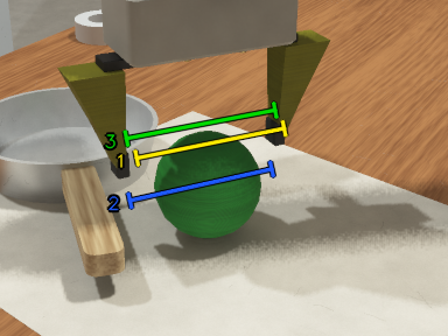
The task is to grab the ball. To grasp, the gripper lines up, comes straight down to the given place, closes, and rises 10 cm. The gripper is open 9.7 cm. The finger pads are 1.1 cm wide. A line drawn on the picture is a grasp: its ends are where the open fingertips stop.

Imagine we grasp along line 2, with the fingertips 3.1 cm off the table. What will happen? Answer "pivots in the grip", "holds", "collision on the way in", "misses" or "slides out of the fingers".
holds
